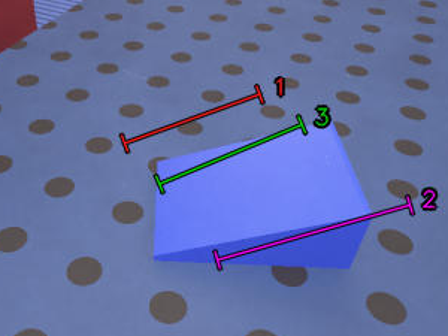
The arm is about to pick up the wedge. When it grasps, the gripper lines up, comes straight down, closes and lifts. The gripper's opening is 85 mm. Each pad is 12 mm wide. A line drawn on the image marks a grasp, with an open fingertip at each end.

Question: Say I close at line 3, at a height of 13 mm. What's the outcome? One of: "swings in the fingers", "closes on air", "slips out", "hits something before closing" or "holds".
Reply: slips out
